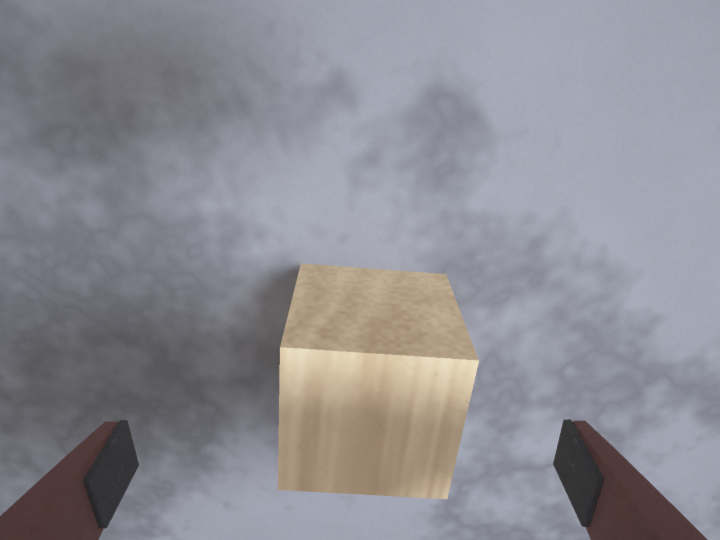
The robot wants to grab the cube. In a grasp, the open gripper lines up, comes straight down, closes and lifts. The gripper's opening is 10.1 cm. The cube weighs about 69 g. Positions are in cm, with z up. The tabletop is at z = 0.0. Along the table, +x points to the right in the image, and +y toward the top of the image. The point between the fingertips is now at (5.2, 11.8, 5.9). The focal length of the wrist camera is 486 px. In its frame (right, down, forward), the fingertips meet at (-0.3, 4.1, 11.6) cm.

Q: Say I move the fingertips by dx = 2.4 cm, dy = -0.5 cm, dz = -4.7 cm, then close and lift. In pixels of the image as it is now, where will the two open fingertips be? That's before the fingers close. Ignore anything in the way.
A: (267, 347) and (572, 346)

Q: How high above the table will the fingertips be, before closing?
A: 1.2 cm

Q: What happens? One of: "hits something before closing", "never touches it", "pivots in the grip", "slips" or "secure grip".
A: secure grip
